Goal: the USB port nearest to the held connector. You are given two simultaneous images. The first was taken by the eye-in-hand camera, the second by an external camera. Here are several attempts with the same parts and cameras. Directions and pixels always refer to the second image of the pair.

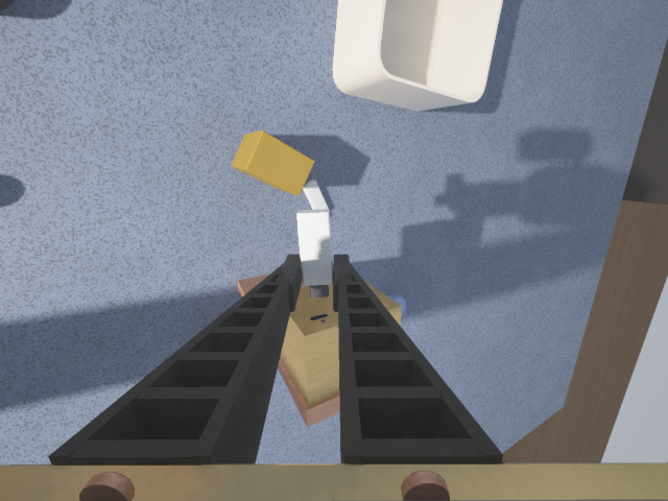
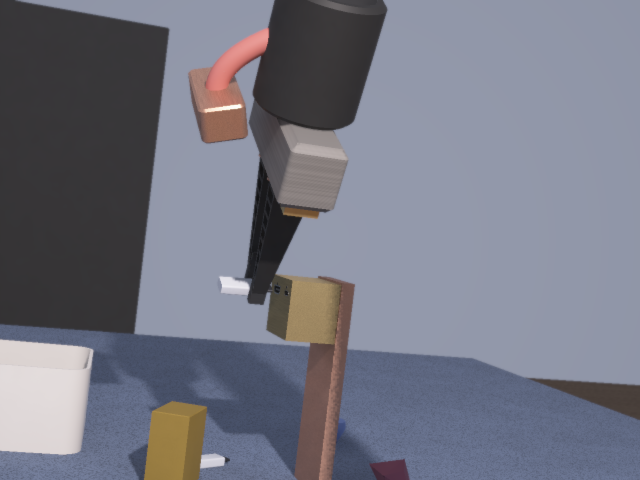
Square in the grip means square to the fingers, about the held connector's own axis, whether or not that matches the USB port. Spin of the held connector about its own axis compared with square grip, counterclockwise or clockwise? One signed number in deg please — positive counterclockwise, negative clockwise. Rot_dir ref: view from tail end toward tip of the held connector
0
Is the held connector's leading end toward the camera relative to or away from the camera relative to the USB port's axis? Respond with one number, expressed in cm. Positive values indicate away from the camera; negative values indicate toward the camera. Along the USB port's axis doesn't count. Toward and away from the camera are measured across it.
-0.05
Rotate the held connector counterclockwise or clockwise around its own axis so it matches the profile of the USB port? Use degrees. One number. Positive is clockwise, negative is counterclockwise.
-28
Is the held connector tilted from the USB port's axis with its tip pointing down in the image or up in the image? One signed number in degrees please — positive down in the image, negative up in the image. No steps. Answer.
-1
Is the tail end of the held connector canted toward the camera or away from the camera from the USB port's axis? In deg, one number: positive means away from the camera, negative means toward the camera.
-2
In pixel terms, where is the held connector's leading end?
(271, 288)
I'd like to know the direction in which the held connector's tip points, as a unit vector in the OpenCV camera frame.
[0.93, 0.09, 0.36]
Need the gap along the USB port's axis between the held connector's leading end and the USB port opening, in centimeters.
1.17

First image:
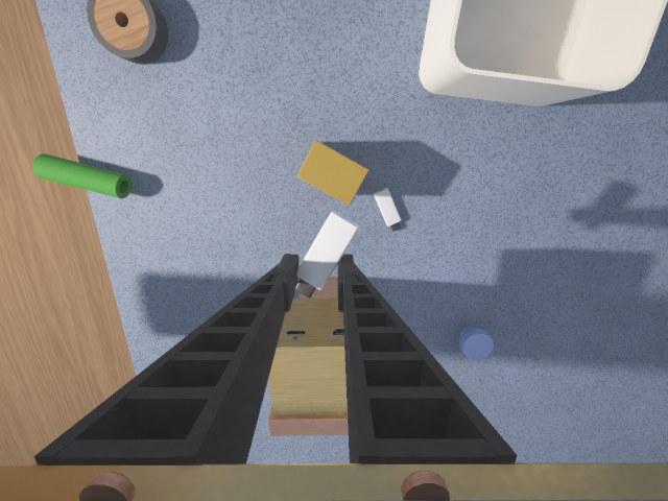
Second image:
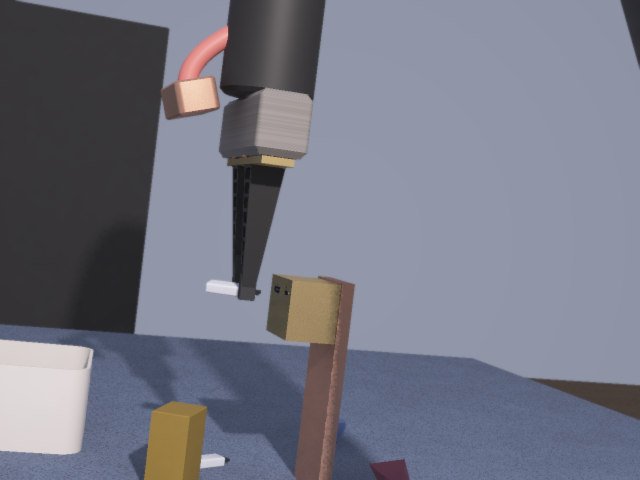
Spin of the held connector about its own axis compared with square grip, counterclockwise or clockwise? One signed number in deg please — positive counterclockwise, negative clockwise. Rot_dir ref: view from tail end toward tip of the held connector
-10
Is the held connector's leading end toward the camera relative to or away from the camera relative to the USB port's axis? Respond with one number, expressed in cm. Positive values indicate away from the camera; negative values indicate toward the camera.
0.36
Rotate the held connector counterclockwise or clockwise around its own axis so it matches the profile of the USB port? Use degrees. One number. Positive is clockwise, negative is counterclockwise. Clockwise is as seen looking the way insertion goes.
-10
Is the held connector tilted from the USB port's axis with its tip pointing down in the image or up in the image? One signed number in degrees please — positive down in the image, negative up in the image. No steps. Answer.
3
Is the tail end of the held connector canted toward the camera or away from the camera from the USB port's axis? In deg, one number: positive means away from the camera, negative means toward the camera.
30
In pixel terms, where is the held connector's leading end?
(259, 292)
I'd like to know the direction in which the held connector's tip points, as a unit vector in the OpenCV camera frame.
[0.97, 0.12, -0.20]
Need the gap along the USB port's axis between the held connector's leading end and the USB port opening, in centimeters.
1.87
